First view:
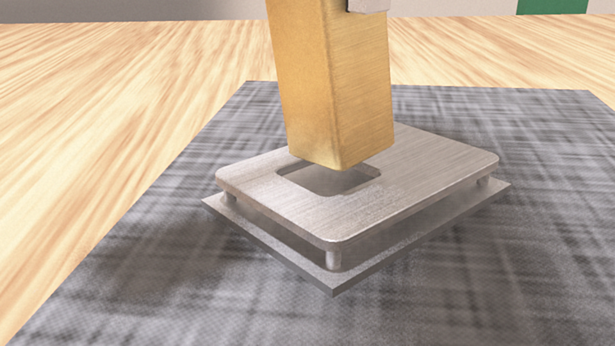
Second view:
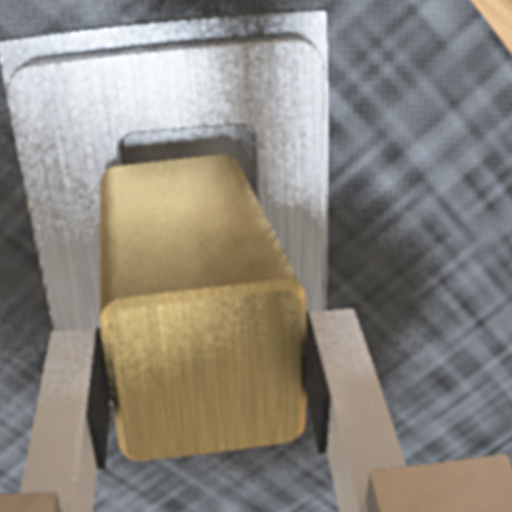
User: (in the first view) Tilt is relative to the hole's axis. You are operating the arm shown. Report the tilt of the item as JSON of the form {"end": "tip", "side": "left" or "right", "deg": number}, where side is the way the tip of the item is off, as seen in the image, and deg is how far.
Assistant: {"end": "tip", "side": "right", "deg": 7}
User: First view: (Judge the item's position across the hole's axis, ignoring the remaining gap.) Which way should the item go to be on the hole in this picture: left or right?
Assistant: left
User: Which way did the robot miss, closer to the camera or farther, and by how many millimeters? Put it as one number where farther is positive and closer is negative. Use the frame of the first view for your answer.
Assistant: -1 mm
